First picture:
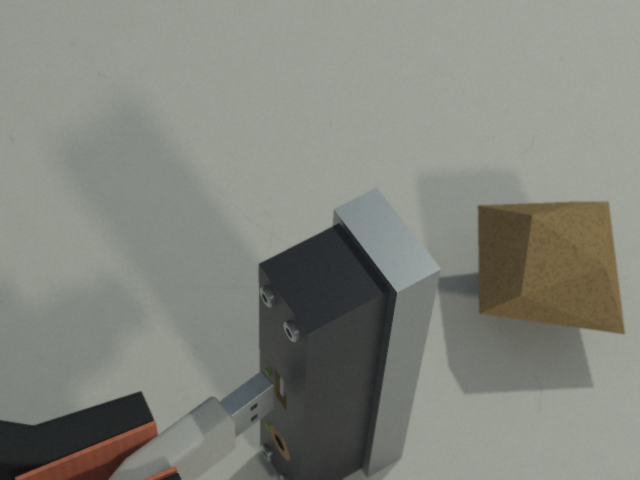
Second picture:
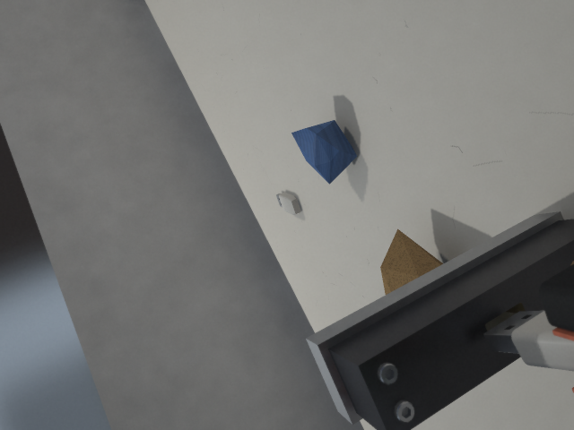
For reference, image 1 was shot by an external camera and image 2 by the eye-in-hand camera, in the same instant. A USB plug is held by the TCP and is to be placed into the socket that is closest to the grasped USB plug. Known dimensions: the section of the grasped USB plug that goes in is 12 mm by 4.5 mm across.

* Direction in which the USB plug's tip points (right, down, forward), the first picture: [0.76, -0.53, 0.38]
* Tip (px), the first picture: [267, 389]
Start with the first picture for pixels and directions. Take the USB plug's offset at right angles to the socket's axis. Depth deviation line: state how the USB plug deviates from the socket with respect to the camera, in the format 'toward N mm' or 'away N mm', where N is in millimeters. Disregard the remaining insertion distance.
toward 4 mm
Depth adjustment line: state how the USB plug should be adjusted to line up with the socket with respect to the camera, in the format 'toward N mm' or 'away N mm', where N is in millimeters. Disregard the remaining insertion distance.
away 4 mm
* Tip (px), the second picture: [506, 330]
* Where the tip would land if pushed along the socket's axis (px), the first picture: [281, 382]
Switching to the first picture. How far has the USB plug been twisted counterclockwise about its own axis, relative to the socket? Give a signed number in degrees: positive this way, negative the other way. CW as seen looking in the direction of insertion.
0
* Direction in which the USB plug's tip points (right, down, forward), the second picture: [-0.20, 0.24, 0.95]
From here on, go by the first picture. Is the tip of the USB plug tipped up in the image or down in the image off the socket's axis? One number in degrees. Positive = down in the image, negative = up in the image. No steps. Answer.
-8
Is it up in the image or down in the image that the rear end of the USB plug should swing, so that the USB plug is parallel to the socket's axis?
Up
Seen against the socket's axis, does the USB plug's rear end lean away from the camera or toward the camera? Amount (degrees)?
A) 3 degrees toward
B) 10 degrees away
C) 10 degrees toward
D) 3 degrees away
A
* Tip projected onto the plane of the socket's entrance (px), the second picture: [495, 328]
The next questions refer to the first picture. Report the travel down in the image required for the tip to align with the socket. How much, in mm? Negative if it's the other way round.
+1
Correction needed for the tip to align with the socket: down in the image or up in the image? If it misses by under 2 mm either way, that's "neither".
neither
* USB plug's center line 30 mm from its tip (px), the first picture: [157, 472]
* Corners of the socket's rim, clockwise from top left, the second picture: [484, 324], [521, 301], [529, 319], [492, 342]
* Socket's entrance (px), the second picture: [507, 322]
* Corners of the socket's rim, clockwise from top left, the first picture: [275, 368], [286, 385], [286, 411], [274, 394]
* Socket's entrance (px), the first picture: [280, 390]
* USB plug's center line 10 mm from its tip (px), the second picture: [537, 331]
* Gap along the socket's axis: 3 mm
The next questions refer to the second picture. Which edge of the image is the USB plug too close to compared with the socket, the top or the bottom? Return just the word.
bottom
